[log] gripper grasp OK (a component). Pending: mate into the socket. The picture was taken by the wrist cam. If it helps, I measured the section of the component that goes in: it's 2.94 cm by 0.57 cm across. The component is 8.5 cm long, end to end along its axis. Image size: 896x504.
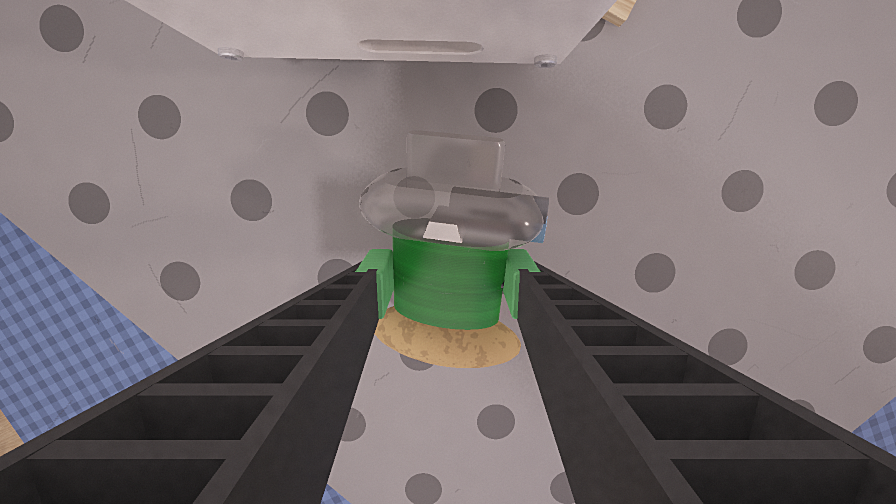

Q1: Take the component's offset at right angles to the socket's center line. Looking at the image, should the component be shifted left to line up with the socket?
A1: Yes
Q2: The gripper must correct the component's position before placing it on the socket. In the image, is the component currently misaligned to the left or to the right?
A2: To the right
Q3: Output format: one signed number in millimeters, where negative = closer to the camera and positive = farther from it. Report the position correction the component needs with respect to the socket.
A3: -4.7
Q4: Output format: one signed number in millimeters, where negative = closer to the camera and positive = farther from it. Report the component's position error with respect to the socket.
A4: 4.7
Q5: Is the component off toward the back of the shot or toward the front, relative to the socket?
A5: Toward the back
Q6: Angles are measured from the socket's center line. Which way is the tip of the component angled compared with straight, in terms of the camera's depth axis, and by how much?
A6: Toward the camera, 20°
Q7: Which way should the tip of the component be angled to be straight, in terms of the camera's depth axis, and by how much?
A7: Away from the camera, 20°
